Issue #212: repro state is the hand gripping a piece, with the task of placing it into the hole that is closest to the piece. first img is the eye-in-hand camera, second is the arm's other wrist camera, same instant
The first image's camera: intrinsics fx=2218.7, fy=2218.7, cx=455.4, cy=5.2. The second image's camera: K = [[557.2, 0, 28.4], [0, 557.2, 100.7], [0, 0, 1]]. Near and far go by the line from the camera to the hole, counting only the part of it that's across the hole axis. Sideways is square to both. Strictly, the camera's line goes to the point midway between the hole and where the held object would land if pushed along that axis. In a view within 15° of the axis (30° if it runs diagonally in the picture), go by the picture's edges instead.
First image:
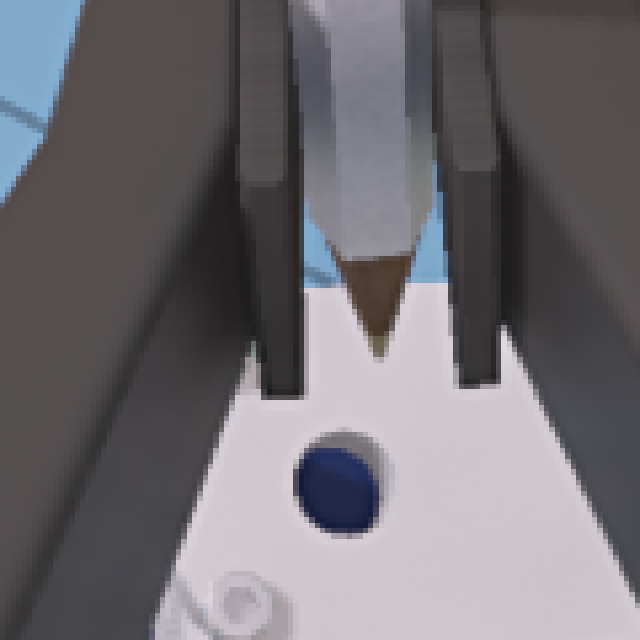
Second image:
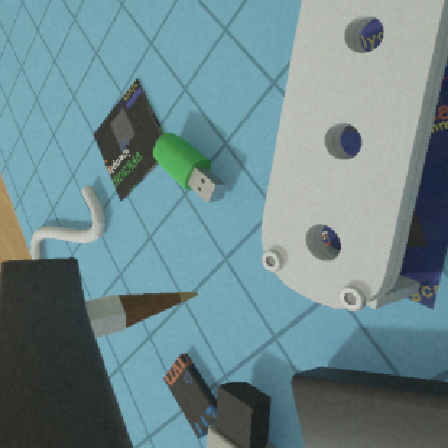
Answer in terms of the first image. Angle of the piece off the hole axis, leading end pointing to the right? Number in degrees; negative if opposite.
13

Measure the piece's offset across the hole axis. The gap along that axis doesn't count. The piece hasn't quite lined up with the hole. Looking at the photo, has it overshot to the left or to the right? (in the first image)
It has overshot to the left.

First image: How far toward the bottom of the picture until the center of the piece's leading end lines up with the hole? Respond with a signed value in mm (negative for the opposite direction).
0

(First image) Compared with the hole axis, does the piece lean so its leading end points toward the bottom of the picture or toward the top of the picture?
down

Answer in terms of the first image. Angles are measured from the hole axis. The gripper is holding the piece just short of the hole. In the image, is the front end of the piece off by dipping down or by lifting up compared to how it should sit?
down

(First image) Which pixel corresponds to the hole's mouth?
(345, 483)

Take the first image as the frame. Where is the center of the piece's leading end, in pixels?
(379, 355)

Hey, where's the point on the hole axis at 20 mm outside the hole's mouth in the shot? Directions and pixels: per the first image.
(393, 436)

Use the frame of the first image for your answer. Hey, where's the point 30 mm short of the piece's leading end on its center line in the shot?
(365, 94)

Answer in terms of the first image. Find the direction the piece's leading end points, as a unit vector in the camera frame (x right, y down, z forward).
[0.00, 0.61, 0.79]

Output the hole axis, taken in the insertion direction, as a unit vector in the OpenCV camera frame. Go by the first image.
[-0.23, 0.37, 0.90]

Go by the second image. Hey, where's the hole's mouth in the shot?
(322, 242)

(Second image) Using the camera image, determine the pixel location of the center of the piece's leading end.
(197, 293)

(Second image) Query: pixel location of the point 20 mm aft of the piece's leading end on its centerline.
(109, 314)

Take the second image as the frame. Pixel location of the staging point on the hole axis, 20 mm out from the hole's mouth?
(275, 253)

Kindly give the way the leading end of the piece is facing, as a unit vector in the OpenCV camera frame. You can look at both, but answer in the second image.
[0.96, -0.13, 0.24]

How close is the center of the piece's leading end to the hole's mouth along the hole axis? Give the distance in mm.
44 mm

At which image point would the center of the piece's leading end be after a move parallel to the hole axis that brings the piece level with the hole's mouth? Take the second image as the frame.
(314, 263)

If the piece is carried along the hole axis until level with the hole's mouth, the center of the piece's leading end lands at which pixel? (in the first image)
(275, 476)

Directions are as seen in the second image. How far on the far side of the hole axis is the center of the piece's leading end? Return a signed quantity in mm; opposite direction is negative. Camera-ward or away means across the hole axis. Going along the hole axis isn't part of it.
4

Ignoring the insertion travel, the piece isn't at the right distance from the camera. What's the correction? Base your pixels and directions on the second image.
Bring it closer to the camera.
